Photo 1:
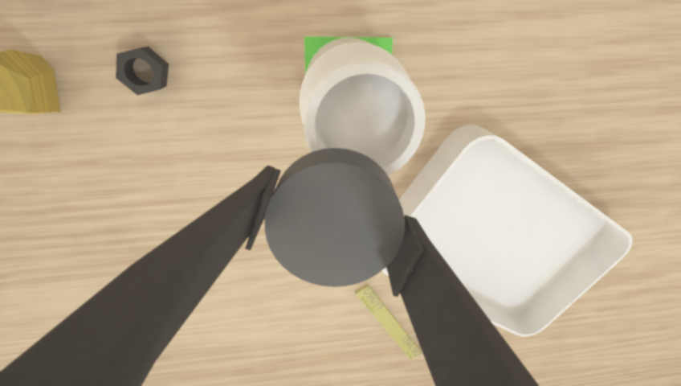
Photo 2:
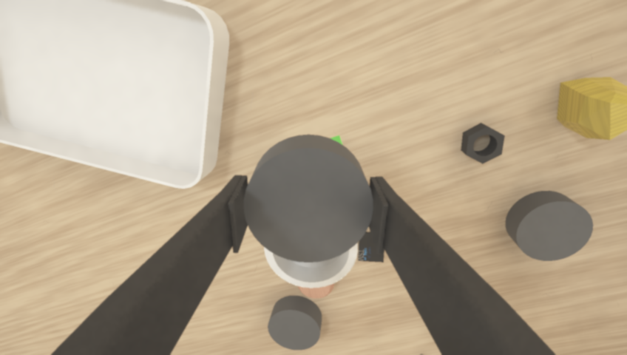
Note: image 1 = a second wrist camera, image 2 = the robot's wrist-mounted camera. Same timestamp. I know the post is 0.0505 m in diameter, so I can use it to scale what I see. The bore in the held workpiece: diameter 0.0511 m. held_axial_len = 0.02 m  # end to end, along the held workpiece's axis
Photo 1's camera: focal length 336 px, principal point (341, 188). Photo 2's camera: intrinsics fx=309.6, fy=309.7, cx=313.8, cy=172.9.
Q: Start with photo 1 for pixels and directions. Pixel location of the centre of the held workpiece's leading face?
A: (335, 207)
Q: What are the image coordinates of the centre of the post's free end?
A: (364, 126)
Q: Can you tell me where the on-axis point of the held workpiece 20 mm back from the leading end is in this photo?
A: (334, 229)
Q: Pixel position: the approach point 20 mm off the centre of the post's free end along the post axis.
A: (371, 141)
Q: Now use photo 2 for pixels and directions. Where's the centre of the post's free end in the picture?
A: (310, 250)
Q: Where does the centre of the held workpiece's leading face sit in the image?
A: (308, 189)
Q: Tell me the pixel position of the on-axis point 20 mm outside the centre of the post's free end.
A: (308, 274)
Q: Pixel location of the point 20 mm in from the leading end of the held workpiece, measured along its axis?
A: (308, 209)
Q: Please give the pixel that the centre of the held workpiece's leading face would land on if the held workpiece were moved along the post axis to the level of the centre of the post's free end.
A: (309, 185)
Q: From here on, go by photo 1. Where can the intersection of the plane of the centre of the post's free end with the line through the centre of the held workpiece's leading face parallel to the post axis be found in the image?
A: (334, 202)
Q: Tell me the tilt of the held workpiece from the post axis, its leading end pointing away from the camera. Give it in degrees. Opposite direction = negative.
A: 4
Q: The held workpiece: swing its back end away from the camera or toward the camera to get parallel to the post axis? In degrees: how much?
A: away, 4°
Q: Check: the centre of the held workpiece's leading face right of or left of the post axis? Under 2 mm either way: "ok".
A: left
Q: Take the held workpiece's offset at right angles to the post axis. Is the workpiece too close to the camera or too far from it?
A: Too far
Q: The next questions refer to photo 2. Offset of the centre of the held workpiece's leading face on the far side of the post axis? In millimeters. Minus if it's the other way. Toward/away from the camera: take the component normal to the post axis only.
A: -37.2
